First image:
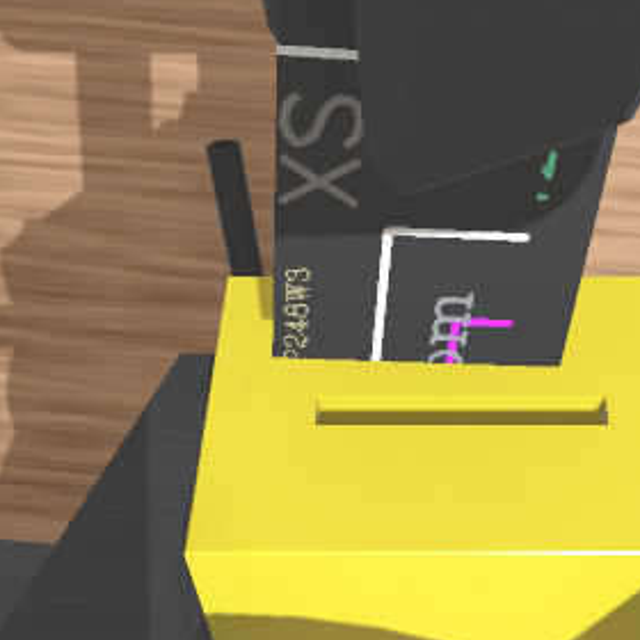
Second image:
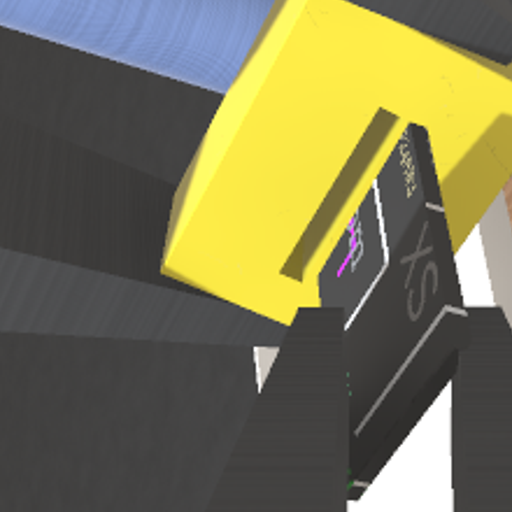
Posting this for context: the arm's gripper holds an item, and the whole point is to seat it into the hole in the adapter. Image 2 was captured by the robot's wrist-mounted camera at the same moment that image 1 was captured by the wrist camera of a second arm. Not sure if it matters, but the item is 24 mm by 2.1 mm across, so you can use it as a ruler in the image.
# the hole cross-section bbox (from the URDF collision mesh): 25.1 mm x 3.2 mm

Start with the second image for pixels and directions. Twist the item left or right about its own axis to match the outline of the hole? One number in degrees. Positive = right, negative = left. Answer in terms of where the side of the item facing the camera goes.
+4

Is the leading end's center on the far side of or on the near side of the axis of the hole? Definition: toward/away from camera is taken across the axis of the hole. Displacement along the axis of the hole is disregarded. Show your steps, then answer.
The second image: leading end at (369, 204), hole at (339, 199)
The first image: leading end at (417, 355), hole at (461, 410)
Let g be the gap along the axis, d the offset away from the second image's camera, and s the offset to the right in the second image
s ≈ 3.4 mm
In the second image it looks 0.6 mm out along the axis: 0.52 g + 0.85 d - 0.02 s = 0.6
In the first image it looks -3.8 mm across the axis (right is positive): 0.85 d - 0.52 s = -3.8
Solving: g = 5.2 mm, d = -2.4 mm
Final answer: Near side

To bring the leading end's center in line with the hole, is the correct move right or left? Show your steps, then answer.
Leading end at (369, 204), hole at (339, 199)
Gap along the axis ≈ 5.2 mm
Pushed straight in, it lands at (367, 180)
Its miss has a component of 29.4 px right
Scale that way ≈ 8.67 px/mm
Offset = 29.4 / 8.67 = 3.4 mm
Final answer: Left

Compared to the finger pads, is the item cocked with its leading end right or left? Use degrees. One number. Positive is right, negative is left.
-7

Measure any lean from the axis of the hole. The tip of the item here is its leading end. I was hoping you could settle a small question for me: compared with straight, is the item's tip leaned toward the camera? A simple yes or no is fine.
Yes

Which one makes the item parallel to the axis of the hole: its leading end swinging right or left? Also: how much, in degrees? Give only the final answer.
4° right

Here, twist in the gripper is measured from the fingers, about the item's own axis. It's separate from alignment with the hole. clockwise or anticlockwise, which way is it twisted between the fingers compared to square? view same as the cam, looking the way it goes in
clockwise

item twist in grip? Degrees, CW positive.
+27°
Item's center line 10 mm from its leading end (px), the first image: (429, 260)
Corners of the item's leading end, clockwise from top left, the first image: (273, 342), (555, 352), (559, 368), (272, 359)
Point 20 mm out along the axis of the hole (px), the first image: (464, 242)
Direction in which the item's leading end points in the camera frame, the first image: [-0.11, 0.71, 0.69]
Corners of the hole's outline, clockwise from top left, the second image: (379, 106), (404, 119), (302, 283), (278, 273)
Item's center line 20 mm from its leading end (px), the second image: (388, 336)
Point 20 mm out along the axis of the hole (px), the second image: (340, 301)
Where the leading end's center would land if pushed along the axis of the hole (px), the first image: (418, 394)
